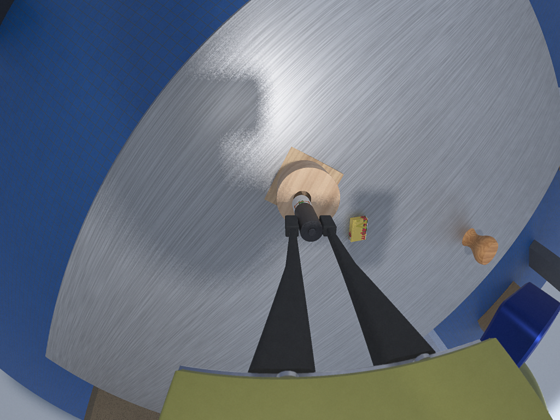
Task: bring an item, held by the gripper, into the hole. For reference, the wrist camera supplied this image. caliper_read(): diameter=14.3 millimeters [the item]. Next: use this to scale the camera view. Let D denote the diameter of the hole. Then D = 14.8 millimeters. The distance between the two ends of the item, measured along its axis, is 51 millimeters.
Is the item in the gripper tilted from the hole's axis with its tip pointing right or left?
left
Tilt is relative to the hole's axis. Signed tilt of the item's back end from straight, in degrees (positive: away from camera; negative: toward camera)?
+3°
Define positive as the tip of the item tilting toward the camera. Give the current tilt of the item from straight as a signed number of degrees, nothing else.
3
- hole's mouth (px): (302, 199)
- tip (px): (300, 203)
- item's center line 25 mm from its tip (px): (305, 215)
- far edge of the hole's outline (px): (304, 207)
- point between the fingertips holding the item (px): (308, 220)
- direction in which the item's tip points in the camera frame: [-0.05, -0.36, 0.93]
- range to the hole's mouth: 20.3 cm
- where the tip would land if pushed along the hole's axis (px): (300, 200)
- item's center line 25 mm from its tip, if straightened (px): (303, 214)
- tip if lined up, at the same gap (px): (303, 202)
